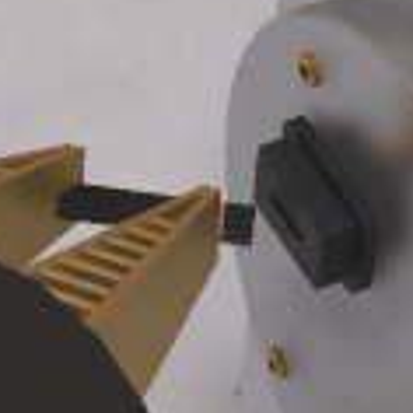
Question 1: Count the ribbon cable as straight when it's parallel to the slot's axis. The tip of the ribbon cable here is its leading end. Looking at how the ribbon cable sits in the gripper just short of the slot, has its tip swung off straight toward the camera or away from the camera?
Its tip has swung 20° toward the camera.
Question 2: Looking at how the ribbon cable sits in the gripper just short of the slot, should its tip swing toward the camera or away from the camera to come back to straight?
Its tip should swing 20° away from the camera.
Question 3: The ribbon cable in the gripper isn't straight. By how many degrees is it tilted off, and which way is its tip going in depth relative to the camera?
20°, tip toward the camera
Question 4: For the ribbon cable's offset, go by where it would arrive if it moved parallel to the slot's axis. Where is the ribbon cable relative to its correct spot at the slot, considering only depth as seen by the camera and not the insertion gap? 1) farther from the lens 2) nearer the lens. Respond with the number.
1
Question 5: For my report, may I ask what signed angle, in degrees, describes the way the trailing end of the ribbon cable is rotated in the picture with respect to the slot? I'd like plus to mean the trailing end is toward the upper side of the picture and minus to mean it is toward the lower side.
+27°
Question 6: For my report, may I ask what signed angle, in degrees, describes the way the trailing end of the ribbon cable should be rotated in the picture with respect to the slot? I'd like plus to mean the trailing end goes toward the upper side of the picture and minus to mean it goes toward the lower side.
-27°
